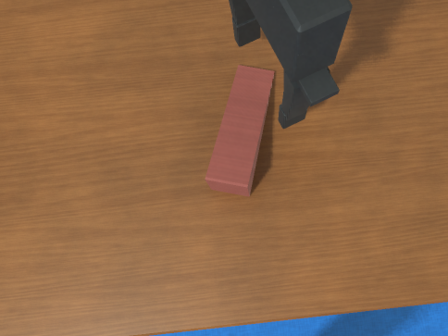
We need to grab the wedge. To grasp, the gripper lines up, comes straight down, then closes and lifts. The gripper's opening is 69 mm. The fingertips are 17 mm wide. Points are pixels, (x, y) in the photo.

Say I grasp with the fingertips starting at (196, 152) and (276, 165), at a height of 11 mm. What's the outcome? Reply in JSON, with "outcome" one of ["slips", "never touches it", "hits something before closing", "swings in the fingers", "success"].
{"outcome": "success"}
